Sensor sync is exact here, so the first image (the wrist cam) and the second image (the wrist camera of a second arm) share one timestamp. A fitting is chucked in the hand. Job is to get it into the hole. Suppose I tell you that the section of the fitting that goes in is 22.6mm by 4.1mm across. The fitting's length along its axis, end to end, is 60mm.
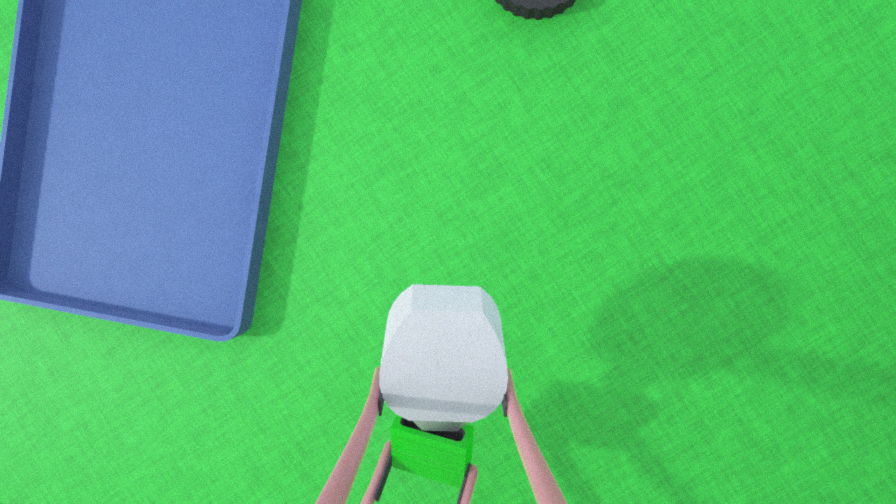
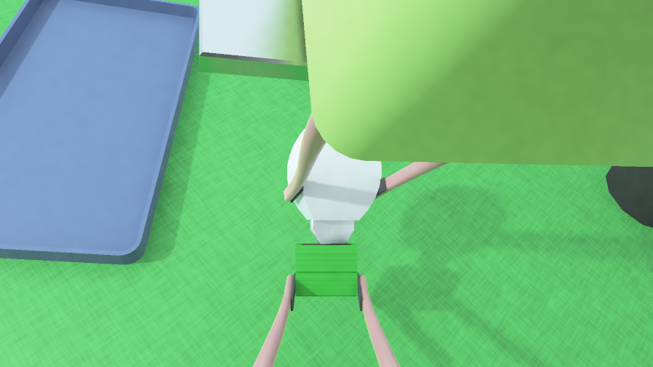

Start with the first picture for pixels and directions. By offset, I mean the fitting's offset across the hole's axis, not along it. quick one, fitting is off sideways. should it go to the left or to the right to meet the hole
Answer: to the left
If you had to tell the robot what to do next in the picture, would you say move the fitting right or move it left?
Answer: I'd say move it left.
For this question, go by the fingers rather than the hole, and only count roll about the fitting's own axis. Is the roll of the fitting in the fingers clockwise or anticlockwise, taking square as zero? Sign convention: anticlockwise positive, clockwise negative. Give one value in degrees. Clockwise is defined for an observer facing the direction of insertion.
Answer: 0
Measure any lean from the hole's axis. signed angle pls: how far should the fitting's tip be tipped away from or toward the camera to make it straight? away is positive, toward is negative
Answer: +2°
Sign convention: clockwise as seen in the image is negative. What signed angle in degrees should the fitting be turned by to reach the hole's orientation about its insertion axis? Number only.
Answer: -18
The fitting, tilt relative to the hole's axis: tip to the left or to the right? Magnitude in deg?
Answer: 1° left
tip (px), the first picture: (439, 428)
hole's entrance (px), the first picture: (432, 427)
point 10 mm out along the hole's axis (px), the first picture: (432, 408)
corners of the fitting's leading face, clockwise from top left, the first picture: (421, 425), (458, 426), (458, 431), (421, 430)
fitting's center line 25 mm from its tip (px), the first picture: (442, 378)
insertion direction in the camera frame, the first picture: [-0.02, 0.84, 0.54]
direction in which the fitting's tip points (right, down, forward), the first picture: [-0.05, 0.85, 0.52]
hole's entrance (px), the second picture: (326, 244)
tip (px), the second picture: (332, 243)
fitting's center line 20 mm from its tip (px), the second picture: (332, 202)
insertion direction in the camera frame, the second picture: [0.00, 1.00, -0.05]
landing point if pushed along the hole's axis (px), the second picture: (332, 244)
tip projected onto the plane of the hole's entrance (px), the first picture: (439, 428)
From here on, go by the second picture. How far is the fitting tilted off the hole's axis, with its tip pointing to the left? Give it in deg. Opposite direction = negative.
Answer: 1
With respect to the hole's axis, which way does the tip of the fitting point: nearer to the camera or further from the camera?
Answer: nearer
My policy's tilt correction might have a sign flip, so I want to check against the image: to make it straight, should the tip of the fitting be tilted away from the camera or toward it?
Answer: The tip should be tilted away from the camera.
